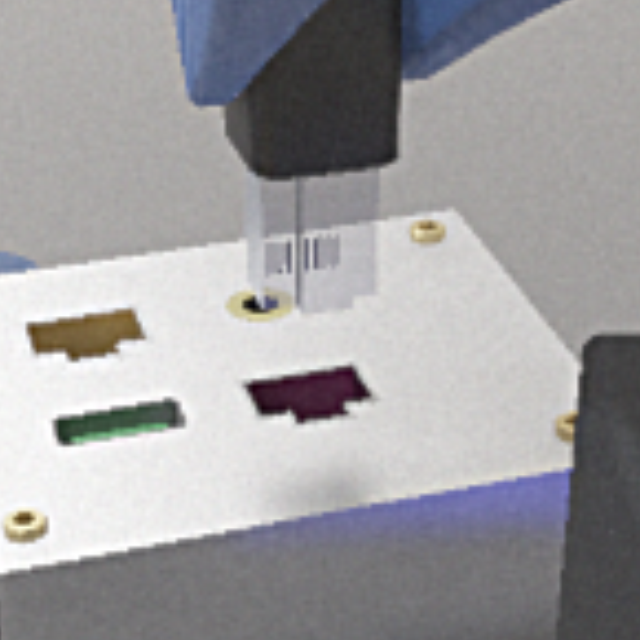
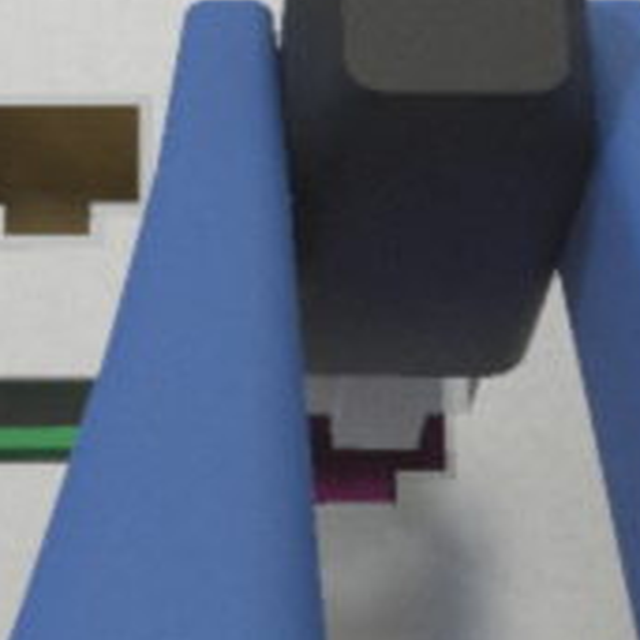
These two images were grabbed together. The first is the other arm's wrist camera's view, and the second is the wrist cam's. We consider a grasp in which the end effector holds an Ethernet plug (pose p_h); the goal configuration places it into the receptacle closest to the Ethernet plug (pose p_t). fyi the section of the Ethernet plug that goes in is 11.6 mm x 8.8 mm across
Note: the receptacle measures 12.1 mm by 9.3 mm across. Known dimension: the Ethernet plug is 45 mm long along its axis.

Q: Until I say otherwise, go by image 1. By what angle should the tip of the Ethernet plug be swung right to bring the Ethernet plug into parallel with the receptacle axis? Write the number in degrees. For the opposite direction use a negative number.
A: 0.3
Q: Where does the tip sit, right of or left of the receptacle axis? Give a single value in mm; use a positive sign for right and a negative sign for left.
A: 0.6
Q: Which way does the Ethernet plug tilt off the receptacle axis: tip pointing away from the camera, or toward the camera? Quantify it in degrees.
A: 2.5° toward
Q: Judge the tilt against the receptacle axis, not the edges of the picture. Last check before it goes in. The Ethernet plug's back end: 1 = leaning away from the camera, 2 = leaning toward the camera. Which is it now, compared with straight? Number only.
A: 1
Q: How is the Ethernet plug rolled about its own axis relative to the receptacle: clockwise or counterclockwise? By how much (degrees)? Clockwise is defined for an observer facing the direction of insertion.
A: 0.4° clockwise
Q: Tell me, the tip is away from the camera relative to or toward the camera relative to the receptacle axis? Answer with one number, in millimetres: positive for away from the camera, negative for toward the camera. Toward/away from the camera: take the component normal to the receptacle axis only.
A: -0.5
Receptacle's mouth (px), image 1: (307, 391)
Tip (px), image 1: (311, 289)
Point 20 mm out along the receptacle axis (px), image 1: (305, 218)
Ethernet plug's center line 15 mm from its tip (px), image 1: (310, 149)
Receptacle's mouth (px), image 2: (351, 418)
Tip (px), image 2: (370, 364)
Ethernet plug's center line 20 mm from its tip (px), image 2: (401, 226)
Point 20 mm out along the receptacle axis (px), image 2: (372, 310)
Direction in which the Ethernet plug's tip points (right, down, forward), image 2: [-0.02, 0.44, 0.90]
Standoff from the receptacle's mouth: 12.3 mm
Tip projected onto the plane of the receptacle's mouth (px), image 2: (357, 427)
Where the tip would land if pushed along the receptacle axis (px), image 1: (313, 393)
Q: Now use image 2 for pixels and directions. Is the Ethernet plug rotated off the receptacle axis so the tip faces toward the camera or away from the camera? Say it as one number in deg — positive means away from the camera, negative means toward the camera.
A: -2.5
